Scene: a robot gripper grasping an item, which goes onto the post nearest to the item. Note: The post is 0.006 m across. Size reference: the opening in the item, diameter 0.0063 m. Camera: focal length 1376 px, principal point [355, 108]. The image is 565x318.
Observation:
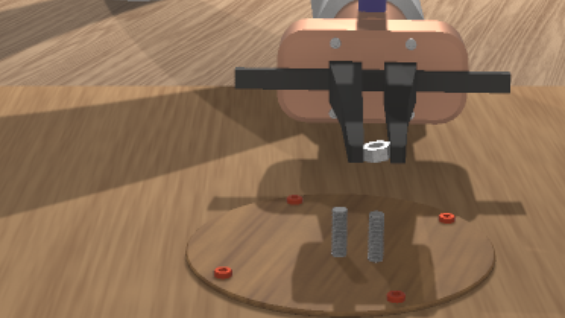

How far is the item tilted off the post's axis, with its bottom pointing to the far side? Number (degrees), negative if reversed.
0.0
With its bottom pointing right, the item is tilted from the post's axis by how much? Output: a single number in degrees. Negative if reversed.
+8.6
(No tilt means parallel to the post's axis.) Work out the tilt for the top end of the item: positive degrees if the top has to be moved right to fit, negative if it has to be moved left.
+8.6°
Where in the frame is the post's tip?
[376, 213]
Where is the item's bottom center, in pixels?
[377, 158]
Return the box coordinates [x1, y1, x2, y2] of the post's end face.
[368, 210, 384, 216]
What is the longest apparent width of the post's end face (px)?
15 px
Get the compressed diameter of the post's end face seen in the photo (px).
5 px
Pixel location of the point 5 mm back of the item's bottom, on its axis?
[376, 145]
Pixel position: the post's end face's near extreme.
[376, 216]
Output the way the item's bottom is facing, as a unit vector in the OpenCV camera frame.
[0.13, 0.95, 0.28]
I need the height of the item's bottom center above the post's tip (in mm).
22 mm
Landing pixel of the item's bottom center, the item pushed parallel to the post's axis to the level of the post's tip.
[376, 213]
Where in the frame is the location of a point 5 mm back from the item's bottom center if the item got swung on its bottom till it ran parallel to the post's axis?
[378, 145]
